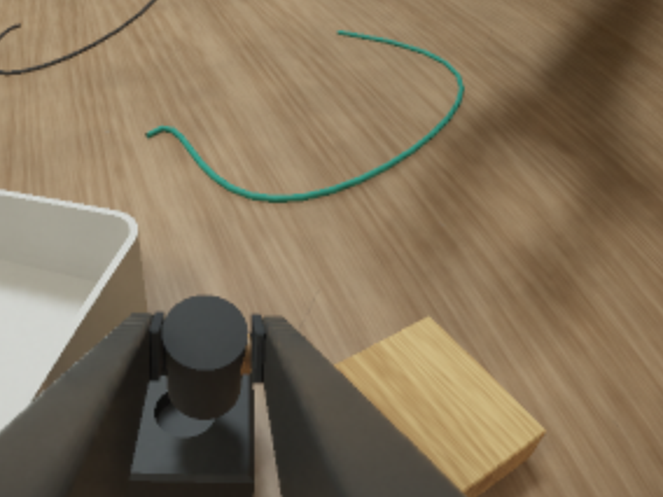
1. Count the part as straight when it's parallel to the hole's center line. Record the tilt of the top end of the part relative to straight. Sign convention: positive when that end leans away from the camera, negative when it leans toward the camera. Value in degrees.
-13°

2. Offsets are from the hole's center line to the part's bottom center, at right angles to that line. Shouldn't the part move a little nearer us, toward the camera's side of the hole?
No

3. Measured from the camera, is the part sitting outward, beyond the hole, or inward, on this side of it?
Inward

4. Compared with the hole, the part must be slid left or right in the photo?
Left

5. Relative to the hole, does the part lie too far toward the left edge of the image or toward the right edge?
It lies too far toward the right edge.

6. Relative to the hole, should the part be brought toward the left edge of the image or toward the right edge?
It should be brought toward the left edge.
